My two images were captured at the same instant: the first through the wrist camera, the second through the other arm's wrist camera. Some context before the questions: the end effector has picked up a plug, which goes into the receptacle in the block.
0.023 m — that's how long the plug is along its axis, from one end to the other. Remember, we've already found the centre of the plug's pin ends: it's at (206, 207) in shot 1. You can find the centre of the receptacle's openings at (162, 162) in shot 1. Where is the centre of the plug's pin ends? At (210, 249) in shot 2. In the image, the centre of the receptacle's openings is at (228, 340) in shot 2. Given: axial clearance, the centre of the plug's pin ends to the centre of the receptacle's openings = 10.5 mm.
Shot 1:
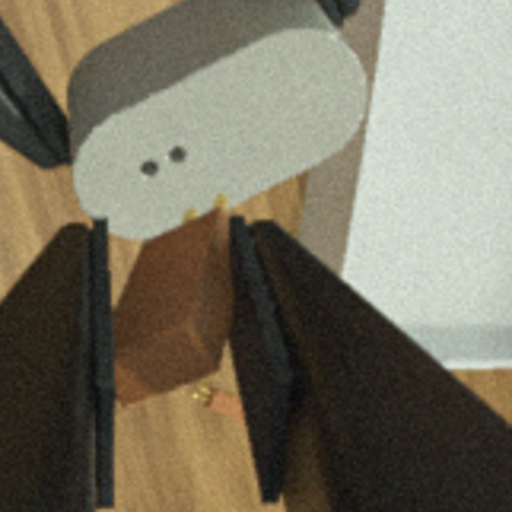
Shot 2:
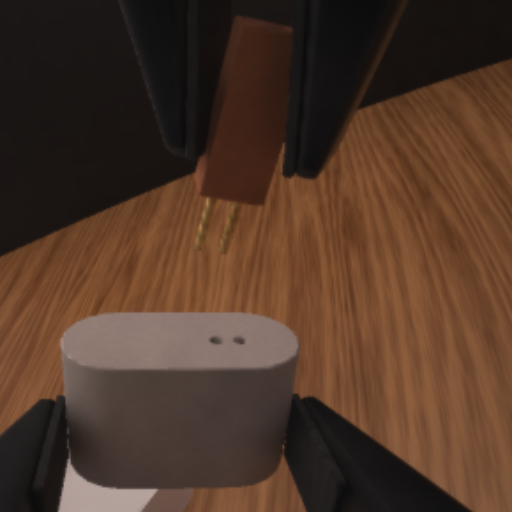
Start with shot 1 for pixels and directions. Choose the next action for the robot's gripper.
Swing the plug's tail end 13° to the right and 11° away from the viewer, pivoting on its tip. Turn it 3° clockwise, as seen from its tail end. Shift the plug 2.4 mm to the left and 1.1 mm away from the viewer. Then push it straight in.

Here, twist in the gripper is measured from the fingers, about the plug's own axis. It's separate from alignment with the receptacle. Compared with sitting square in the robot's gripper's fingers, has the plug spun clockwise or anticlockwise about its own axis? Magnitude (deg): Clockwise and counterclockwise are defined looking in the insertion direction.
Anticlockwise, 31°
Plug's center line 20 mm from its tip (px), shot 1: (162, 344)
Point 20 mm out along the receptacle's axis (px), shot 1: (195, 302)
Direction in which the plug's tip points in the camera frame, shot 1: [0.26, -0.31, 0.92]
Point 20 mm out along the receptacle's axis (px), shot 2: (240, 154)
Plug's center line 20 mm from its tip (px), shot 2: (267, 56)
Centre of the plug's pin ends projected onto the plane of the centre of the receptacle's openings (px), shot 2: (205, 342)
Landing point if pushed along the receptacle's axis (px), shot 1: (187, 142)
